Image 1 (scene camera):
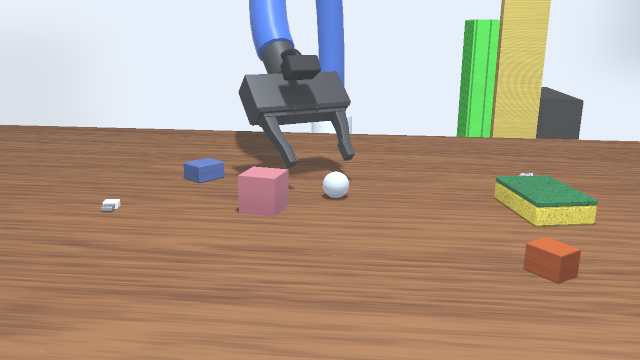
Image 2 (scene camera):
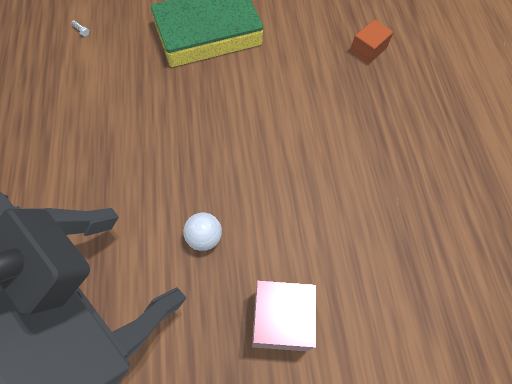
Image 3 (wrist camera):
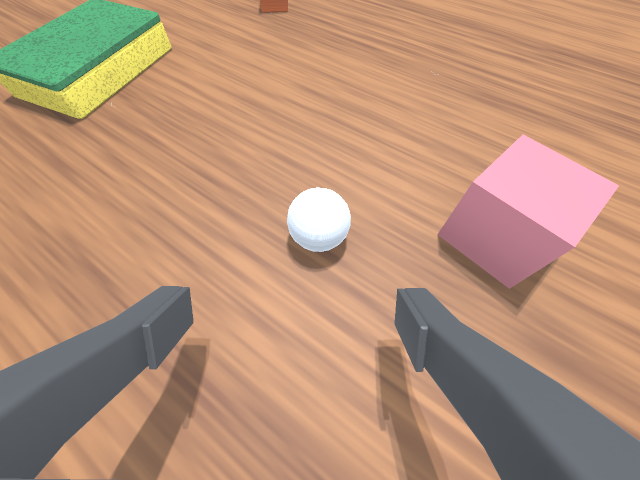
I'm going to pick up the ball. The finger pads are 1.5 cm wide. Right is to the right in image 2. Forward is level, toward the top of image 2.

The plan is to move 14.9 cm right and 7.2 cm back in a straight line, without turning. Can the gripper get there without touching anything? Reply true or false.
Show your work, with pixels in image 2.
Path of the gripper's tip: (143, 256) to (337, 355)
Height above the table: 3.5 cm to 3.5 cm
After 5.7 cm, a finger hits the cube at (254, 333).
Answer: false
